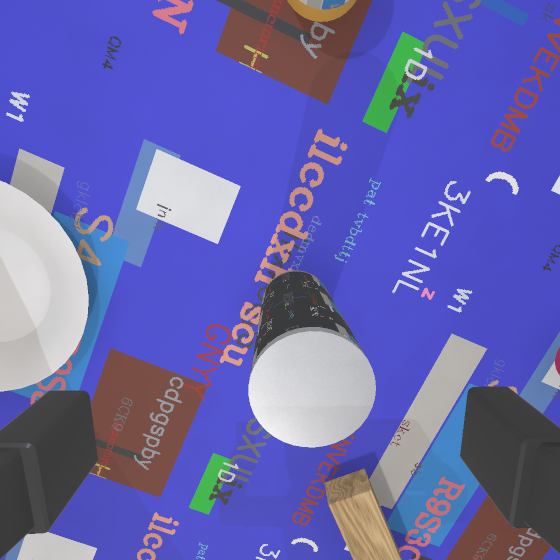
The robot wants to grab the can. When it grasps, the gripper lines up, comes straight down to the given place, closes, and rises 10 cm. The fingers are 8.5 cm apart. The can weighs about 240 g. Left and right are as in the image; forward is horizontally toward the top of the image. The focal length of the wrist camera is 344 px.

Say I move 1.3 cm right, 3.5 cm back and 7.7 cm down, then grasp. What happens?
It's held firmly, and lifts cleanly.

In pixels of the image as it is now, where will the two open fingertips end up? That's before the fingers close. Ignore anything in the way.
(216, 390) and (395, 388)
